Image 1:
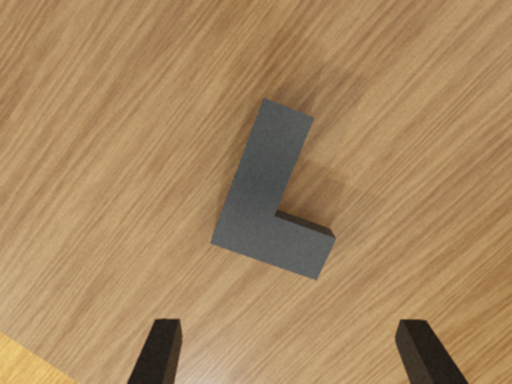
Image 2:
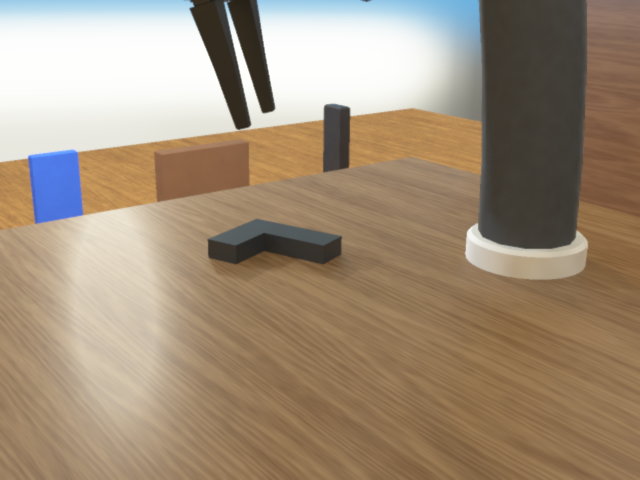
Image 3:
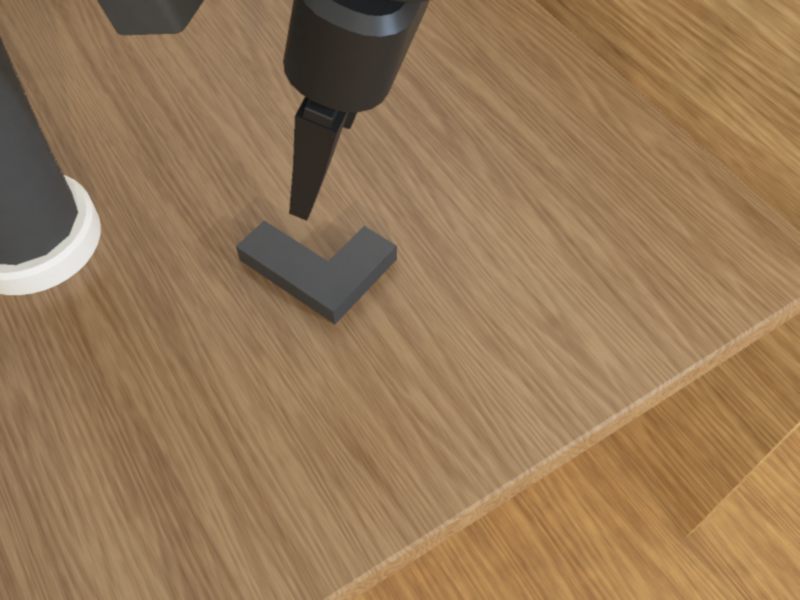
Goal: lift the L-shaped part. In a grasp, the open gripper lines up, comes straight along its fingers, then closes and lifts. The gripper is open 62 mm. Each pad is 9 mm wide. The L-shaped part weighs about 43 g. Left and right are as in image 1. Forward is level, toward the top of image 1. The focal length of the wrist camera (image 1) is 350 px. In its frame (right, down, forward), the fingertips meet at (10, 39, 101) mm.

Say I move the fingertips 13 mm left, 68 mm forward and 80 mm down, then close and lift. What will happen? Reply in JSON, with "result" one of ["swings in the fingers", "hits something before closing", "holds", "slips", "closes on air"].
{"result": "closes on air"}

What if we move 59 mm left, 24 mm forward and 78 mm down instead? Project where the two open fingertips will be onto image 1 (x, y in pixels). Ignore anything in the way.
(89, 184) and (216, 184)

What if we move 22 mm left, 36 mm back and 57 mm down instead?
(164, 318) and (296, 318)

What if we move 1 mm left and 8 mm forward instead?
(176, 302) and (397, 303)
